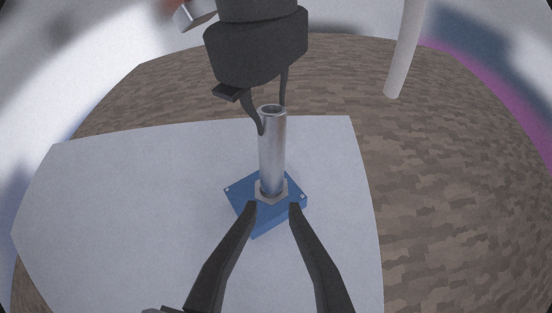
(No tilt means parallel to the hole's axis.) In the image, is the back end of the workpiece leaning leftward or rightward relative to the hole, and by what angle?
Rightward, 8°
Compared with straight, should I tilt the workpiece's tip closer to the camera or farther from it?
Farther from the camera.
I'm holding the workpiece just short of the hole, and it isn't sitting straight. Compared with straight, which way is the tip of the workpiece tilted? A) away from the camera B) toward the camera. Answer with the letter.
B
